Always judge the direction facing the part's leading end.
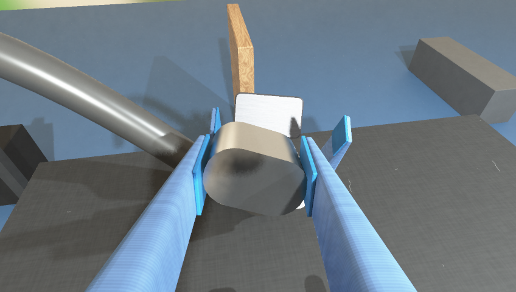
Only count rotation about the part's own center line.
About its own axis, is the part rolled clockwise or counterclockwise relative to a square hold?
counterclockwise

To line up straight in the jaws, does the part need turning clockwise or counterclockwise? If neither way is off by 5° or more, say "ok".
clockwise
